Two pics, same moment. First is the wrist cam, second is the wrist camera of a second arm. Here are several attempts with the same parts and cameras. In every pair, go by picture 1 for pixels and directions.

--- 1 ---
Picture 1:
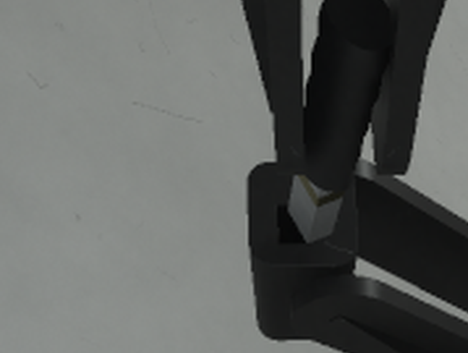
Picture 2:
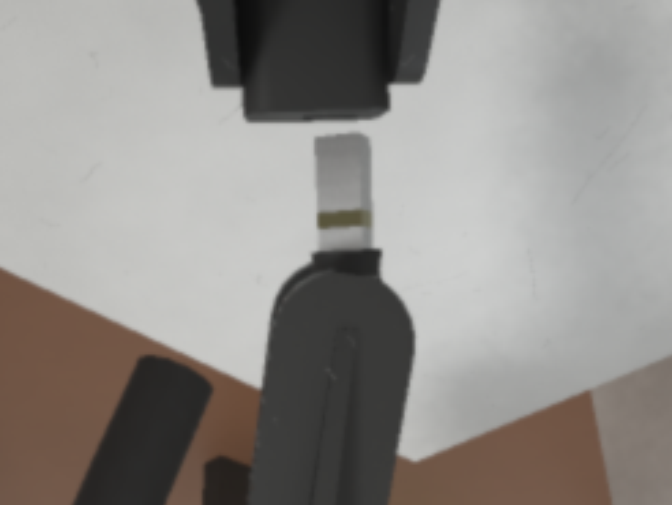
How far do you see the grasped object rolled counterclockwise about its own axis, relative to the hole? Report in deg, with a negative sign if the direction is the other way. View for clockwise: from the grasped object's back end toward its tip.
+27
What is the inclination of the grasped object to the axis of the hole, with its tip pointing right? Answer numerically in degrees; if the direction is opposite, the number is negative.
-7
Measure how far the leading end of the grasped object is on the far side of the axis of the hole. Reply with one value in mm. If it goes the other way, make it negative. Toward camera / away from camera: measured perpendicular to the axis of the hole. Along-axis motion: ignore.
-2
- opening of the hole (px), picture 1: (293, 223)

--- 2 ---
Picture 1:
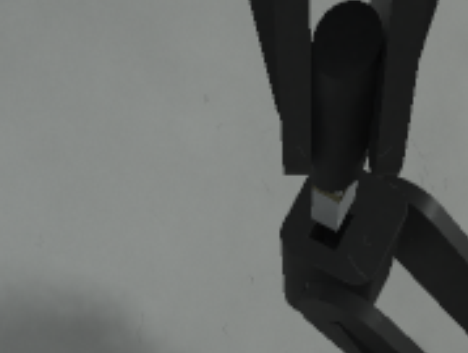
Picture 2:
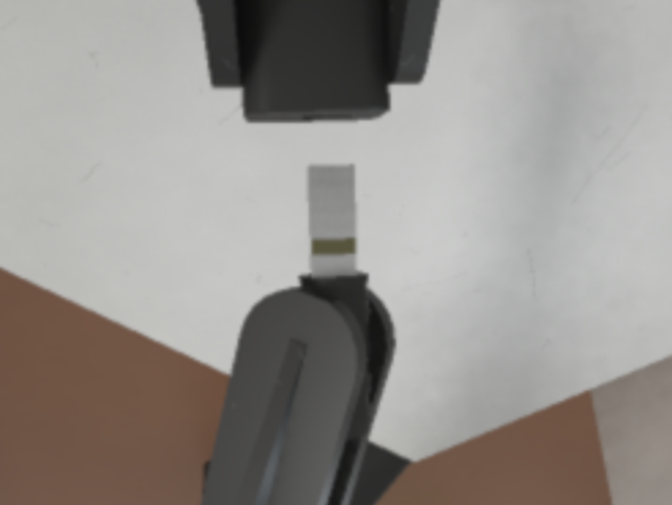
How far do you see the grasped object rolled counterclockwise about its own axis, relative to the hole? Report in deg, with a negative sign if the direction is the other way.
0
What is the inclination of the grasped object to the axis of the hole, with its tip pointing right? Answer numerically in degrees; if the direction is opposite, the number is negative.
0
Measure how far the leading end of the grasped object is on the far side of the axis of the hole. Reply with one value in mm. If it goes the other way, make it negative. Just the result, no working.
0
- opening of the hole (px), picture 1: (331, 225)
